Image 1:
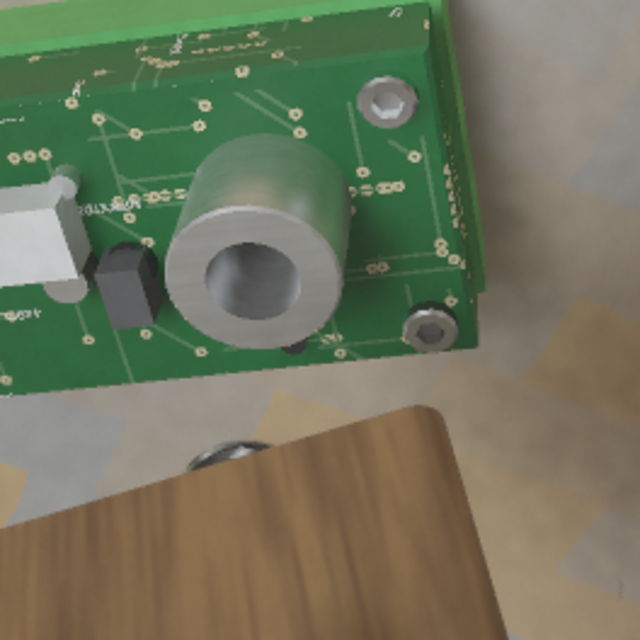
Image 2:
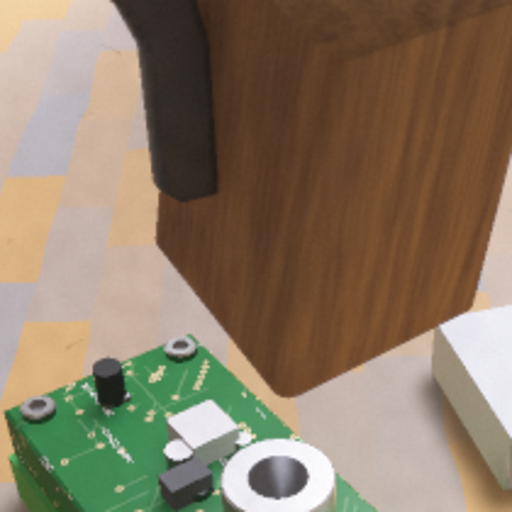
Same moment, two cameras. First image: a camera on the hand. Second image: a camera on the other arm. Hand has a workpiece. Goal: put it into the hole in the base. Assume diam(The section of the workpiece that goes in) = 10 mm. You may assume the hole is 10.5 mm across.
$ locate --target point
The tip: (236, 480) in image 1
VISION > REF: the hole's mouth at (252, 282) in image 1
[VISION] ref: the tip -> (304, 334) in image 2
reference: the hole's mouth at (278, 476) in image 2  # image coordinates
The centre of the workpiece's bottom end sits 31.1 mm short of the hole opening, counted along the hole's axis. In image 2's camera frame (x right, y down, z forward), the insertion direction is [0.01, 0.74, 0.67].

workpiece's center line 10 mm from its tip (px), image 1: (250, 579)
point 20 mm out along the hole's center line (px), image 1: (221, 416)
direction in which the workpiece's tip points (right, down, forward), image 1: [-0.24, -0.42, 0.87]
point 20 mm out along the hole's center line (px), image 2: (273, 385)
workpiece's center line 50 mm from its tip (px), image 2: (351, 46)
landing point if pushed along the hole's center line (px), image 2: (307, 482)
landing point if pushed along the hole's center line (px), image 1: (282, 254)

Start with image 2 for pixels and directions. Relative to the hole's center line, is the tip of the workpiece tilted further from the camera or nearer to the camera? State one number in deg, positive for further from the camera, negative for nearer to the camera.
+14

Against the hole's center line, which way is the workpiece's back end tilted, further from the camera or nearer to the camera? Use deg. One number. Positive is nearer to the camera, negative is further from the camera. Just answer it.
+14

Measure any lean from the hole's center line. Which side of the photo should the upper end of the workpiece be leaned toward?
The left.

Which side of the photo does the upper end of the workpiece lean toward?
The right.

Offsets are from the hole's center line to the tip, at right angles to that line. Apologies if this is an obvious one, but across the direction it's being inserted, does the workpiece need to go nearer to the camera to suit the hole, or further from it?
further

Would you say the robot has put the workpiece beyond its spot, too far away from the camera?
No

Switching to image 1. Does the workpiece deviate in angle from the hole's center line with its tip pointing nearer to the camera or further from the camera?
further
